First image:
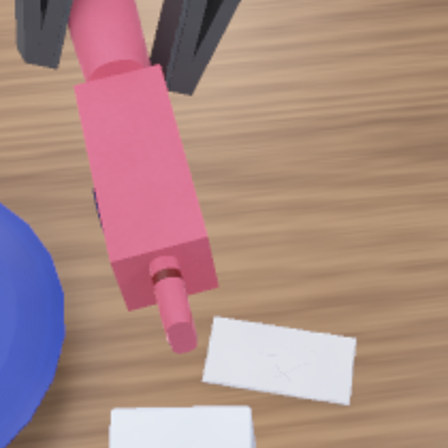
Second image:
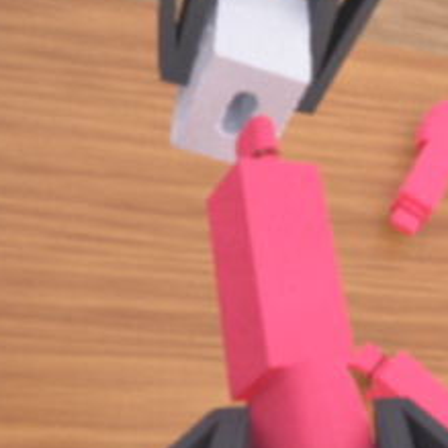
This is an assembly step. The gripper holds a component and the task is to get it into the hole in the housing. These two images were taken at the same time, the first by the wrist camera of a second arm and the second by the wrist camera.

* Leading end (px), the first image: (182, 338)
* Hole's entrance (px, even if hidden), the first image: (188, 424)
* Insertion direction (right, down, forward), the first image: [0.01, 0.91, -0.42]
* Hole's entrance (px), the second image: (238, 115)
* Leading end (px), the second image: (253, 129)
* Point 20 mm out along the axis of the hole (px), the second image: (233, 202)
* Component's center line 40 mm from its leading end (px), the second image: (292, 379)
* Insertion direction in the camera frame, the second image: [-0.08, -0.63, 0.77]
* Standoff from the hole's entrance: 9.6 mm
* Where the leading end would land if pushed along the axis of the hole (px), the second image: (254, 89)
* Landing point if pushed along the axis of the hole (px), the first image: (180, 415)
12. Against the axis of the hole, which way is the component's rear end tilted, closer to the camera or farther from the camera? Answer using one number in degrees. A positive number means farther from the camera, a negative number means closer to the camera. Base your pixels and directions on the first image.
14
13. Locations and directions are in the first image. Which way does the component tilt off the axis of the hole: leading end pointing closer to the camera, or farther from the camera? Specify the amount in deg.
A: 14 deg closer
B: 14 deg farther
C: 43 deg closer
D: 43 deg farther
A
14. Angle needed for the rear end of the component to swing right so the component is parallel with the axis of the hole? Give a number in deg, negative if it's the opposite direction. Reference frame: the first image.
13
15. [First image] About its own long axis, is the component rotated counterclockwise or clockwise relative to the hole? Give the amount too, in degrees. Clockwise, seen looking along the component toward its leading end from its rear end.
Clockwise, 1 deg
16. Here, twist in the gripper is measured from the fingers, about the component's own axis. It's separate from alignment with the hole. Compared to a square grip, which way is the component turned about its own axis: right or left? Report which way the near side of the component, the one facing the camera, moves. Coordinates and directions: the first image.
Left
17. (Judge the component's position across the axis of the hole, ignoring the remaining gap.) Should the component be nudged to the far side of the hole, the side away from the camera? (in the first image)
Yes
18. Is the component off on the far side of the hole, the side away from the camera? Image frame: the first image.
No
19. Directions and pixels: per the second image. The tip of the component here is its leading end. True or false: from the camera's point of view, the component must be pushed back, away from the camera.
True
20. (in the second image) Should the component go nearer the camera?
No
